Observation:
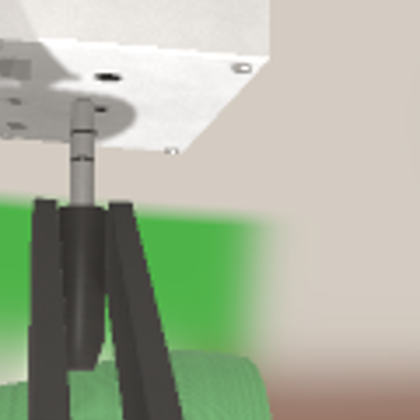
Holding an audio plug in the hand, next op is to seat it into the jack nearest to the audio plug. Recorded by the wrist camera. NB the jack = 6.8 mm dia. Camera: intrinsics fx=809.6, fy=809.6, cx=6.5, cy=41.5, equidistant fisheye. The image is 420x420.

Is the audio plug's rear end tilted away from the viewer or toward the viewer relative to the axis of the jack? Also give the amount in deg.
8 deg toward
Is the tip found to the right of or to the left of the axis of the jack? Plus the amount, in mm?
6.1 mm left
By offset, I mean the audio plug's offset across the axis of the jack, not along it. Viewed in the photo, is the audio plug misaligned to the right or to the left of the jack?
Left
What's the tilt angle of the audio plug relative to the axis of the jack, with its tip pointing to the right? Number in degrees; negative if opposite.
-4
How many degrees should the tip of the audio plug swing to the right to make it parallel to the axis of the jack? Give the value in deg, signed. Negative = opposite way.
4
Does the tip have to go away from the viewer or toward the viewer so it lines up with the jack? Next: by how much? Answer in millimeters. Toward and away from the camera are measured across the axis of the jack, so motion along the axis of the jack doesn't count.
Can't tell exactly from this view: probably between 6.0 mm toward and 8.0 mm away. I'd look again from closer, or from another side.
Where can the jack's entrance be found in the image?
[107, 77]
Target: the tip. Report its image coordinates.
[83, 101]
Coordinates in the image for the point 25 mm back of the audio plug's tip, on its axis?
[81, 191]
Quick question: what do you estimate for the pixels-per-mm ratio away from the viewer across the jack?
1.1
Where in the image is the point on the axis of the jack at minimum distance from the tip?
[106, 101]
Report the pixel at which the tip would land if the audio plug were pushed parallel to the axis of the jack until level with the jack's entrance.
[84, 76]
